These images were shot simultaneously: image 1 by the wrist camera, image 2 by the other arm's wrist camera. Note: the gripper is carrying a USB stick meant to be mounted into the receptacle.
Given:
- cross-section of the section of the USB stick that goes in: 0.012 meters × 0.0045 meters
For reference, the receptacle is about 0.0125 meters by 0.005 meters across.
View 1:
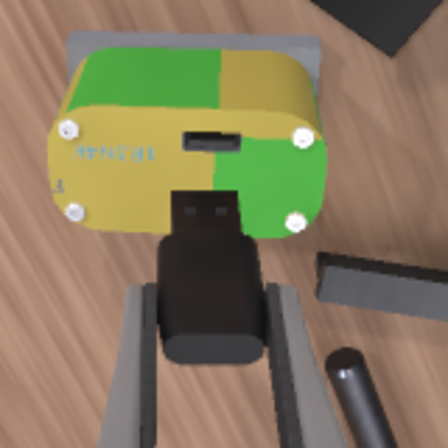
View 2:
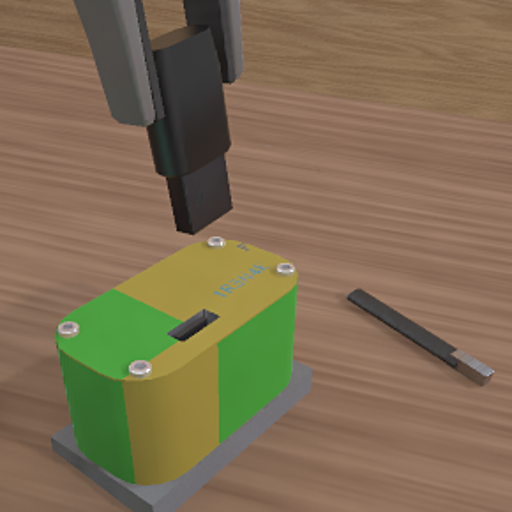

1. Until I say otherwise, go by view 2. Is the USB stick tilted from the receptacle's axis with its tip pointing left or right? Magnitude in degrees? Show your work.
Tip at (205,220)
30 mm back along its center line: (175,55)
If it were straight, that would be at (200,53)
The difference has a component of 24.8 px left
At about 6.03 px/mm, that's 24.8 / 6.03 = 4.1 mm
Its back end leans asin(4.1 / 30) = 8° that way, so its tip points right
Final answer: 8° right
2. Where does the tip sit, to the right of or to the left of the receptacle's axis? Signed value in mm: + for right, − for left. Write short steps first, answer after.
Tip at (205,220), receptacle at (193,325)
Gap along the axis ≈ 25.4 mm
Pushed straight in, it lands at (208,328)
Its miss has a component of 14.4 px right
Scale that way ≈ 4.61 px/mm
Offset = 14.4 / 4.61 = 3.1 mm
Final answer: 3.1
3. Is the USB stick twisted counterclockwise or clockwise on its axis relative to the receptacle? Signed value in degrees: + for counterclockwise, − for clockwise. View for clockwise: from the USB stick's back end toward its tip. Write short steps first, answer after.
Across its tip, its midline runs from (184,234) to (224,207)
Matched to the receptacle, that would run from (184,234) to (224,207)
So it's rolled about 0°
Final answer: 0
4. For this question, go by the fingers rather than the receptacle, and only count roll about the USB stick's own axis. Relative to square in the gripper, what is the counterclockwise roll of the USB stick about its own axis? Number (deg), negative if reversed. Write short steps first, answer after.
Across its tip, its midline runs from (184,234) to (224,207)
Square in the fingers, that would run from (184,234) to (224,207)
So it's rolled about 0°
Final answer: 0
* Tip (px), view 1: (204,198)
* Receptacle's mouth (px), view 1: (211,142)
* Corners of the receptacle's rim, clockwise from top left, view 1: (182,130), (241,132), (241,153), (182,151)
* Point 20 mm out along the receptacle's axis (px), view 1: (209,196)
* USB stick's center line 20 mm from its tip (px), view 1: (209,283)
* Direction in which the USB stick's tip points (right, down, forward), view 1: [0.03, -0.55, 0.83]
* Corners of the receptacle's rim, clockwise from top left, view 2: (165,333), (203,308), (221,316), (183,342)
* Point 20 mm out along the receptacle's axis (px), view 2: (190,242)
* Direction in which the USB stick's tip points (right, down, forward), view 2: [0.16, 0.77, 0.62]
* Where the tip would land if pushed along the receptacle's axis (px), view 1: (207,128)
